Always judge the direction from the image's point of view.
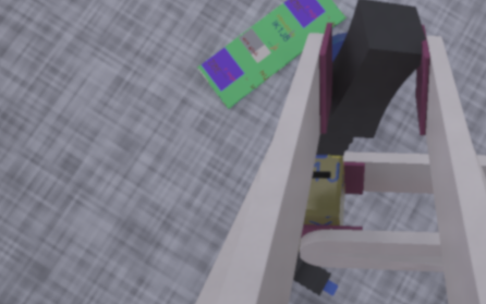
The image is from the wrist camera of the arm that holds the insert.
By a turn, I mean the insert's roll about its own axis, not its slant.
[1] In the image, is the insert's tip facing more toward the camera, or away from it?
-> away
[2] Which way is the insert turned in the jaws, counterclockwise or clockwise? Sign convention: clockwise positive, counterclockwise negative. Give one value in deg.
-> -12
